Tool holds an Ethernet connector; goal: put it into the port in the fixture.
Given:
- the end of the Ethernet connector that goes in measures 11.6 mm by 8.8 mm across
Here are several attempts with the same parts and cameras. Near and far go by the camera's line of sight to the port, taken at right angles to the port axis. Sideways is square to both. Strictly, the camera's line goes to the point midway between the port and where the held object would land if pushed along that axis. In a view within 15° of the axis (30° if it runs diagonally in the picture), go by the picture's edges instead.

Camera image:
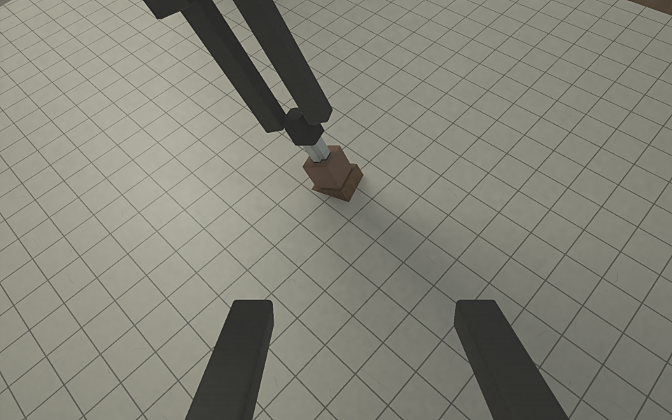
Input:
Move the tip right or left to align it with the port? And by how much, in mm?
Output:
0.1 mm left
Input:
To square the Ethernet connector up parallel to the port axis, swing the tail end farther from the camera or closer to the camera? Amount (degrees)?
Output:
0.1° closer
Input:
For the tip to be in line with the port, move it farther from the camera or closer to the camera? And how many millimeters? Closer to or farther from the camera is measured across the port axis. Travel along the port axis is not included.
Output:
0.1 mm closer
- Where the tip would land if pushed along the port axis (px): (321, 156)
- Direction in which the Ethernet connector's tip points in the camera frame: [0.42, 0.63, 0.66]

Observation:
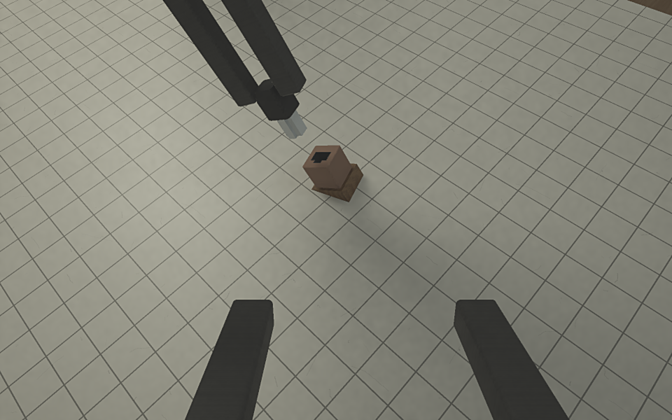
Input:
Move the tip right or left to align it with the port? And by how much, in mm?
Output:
4.4 mm right
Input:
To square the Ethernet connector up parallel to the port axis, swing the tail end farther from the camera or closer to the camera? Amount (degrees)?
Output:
2.0° closer
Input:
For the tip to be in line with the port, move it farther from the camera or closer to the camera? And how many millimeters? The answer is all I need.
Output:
1.3 mm farther
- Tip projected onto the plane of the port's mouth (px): (315, 160)
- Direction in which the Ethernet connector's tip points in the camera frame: [0.43, 0.65, 0.63]

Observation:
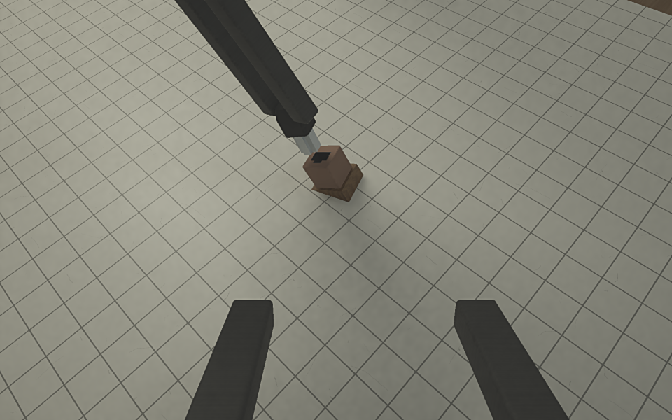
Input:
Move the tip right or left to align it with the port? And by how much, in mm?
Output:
2.6 mm right
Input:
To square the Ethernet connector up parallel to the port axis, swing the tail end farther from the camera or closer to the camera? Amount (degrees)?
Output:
0.6° closer
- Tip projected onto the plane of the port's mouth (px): (317, 157)
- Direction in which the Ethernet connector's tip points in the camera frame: [0.37, 0.66, 0.65]

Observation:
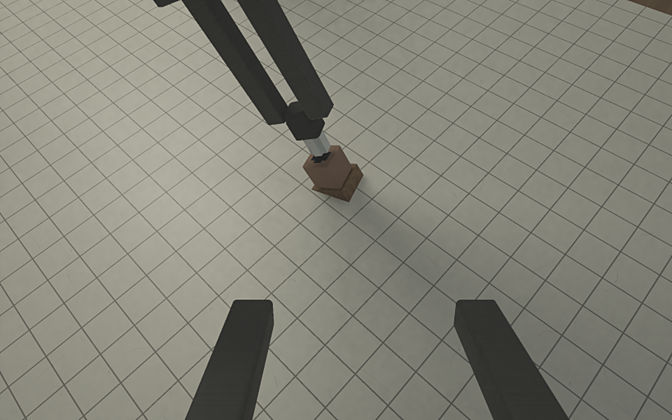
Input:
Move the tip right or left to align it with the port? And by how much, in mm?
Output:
2.1 mm left
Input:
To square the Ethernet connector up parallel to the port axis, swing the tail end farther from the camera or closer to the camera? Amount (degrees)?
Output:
1.9° farther
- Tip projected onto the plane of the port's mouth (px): (324, 154)
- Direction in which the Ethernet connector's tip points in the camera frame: [0.39, 0.62, 0.68]

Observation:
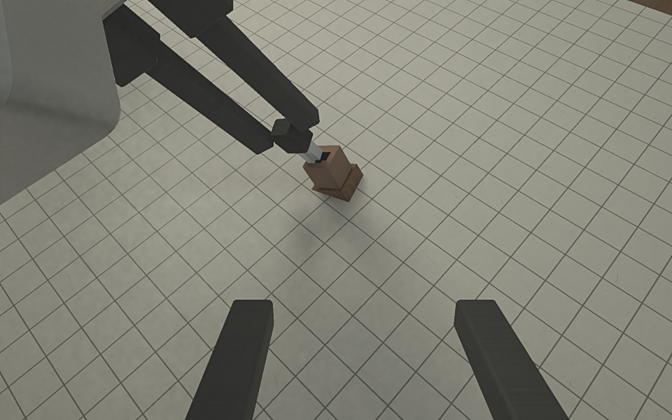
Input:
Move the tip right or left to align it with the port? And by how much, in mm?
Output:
3.3 mm right
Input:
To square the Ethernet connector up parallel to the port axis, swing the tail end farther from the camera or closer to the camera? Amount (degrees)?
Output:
11.3° farther
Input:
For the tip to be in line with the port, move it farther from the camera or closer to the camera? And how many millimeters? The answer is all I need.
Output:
2.3 mm closer
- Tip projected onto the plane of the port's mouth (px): (315, 157)
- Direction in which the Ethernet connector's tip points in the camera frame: [0.51, 0.38, 0.77]

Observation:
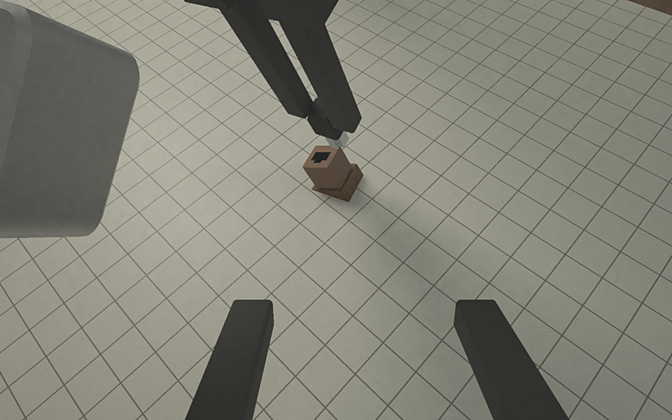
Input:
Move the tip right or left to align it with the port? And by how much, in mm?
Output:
14.0 mm left
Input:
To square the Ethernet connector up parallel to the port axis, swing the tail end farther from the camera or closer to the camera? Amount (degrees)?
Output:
22.0° farther
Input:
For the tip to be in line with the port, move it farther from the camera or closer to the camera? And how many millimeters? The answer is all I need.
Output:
6.2 mm farther
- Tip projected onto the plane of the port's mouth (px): (343, 149)
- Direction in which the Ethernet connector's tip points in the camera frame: [0.27, 0.36, 0.89]

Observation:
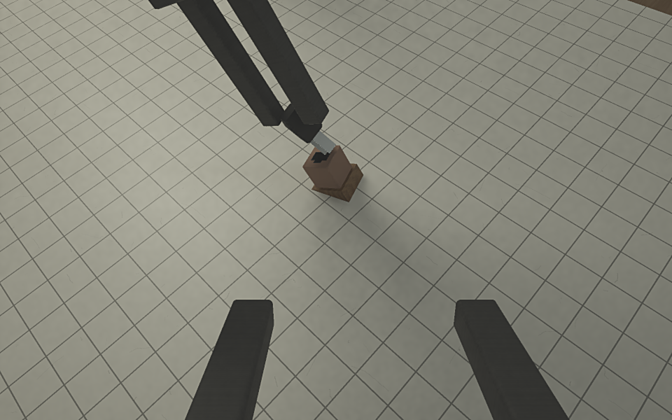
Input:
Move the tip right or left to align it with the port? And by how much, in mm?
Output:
7.4 mm left
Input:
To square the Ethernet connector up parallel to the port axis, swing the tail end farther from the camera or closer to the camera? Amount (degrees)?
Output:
6.9° closer
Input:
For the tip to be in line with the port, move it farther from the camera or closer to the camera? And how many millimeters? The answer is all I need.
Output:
4.0 mm farther
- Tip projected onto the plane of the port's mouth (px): (333, 152)
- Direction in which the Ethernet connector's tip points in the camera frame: [0.69, 0.50, 0.52]

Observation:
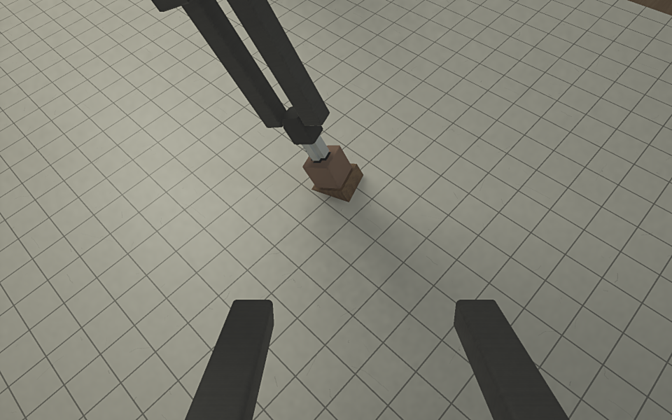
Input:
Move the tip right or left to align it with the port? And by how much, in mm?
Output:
0.0 mm
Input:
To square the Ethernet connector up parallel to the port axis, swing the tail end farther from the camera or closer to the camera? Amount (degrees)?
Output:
0.0°
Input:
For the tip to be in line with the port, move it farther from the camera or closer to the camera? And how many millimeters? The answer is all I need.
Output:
0.0 mm
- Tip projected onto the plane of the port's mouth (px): (320, 156)
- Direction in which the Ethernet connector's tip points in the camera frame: [0.42, 0.62, 0.66]
